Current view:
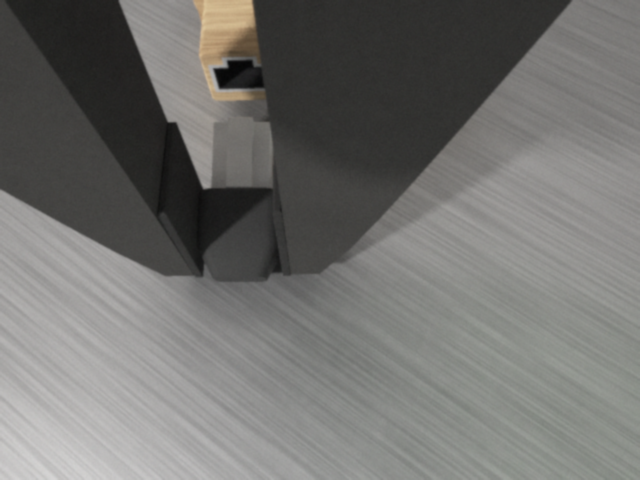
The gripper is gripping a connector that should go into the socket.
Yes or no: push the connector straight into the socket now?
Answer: No. Tilt the connector's rear end 11° nearer to the camera, pivoting on its tip. Move the connector 1 mm to the left and 1 mm nearer to the camera. Then slide it straight in.
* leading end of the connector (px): x=244, y=128
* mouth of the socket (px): x=243, y=78
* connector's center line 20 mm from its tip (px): x=241, y=219
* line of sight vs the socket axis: 50°
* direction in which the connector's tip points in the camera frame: [-0.01, -0.98, 0.21]
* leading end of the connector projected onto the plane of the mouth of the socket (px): x=246, y=81
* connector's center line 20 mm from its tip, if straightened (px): x=240, y=212
